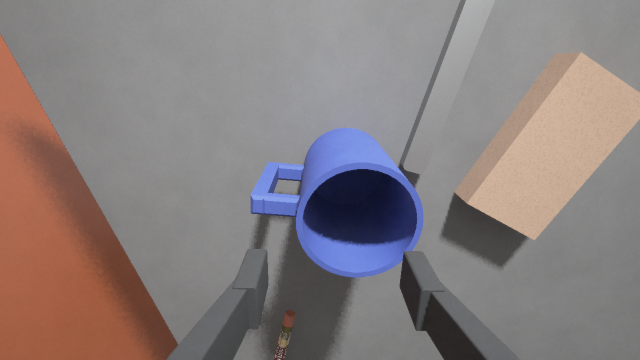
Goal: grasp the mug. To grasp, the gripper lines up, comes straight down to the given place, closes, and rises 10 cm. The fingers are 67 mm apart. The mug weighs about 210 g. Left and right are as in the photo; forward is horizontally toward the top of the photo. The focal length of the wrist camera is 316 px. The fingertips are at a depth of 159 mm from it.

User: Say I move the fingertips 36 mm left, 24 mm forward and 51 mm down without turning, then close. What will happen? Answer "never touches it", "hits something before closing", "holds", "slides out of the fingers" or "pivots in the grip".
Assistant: holds

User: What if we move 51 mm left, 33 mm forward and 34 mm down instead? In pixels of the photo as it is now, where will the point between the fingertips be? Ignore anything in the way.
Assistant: (244, 184)

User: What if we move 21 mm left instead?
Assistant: (292, 268)

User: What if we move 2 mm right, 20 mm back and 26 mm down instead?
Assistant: (334, 270)

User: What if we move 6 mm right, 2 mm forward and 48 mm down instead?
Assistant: (340, 221)

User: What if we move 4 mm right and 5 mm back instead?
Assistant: (341, 276)

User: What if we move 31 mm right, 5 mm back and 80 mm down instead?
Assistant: (370, 209)

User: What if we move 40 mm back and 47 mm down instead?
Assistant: (330, 277)
